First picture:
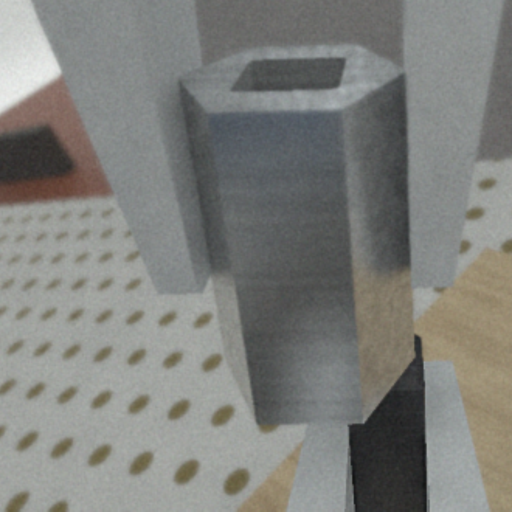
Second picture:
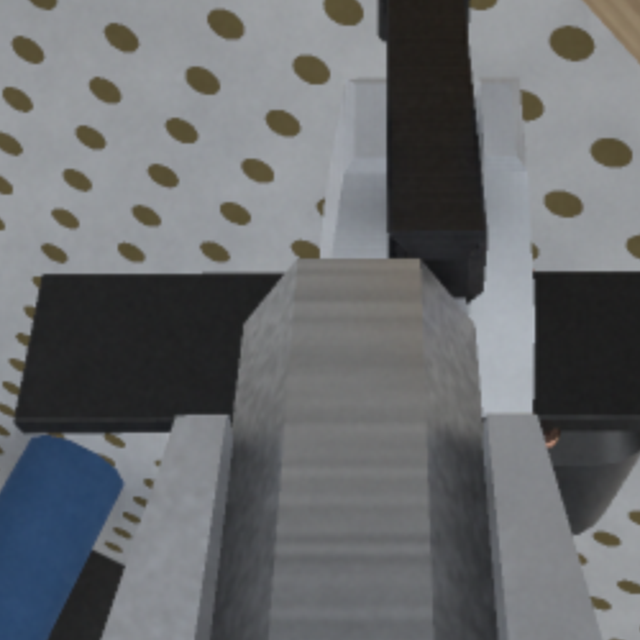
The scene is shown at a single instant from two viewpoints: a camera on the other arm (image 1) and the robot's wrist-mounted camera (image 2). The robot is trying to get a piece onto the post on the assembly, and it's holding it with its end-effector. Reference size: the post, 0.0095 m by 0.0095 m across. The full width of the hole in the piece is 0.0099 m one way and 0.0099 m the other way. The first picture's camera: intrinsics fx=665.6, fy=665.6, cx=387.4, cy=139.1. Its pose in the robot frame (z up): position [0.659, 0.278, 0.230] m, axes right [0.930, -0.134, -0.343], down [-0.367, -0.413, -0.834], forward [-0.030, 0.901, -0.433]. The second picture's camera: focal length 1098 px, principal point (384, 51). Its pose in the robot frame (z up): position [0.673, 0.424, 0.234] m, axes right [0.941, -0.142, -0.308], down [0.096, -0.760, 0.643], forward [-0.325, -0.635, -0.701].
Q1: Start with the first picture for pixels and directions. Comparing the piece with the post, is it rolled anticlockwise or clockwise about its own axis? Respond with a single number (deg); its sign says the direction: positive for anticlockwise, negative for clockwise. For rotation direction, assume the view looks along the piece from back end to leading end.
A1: -1

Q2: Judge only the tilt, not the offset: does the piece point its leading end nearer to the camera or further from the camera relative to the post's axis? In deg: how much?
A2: 0 degrees

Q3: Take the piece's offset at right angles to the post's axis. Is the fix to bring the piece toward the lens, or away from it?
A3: Away from the lens, 3.0 mm.

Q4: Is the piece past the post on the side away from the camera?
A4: No

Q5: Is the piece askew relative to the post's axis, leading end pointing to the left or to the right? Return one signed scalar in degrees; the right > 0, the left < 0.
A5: 0
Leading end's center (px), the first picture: (319, 360)
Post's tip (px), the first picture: (384, 350)
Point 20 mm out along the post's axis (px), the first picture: (377, 208)
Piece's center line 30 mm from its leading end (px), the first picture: (296, 123)
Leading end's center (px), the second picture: (359, 321)
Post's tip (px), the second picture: (437, 279)
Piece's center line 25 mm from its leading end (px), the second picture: (354, 584)
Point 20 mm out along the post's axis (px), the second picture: (447, 474)
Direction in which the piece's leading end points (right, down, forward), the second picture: [0.00, -0.63, 0.78]
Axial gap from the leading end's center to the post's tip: 2.0 mm
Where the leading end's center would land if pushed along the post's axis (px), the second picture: (360, 304)
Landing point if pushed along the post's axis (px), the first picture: (321, 374)

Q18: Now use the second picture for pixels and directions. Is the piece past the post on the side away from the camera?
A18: Yes

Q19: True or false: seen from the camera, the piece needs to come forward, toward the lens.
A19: True
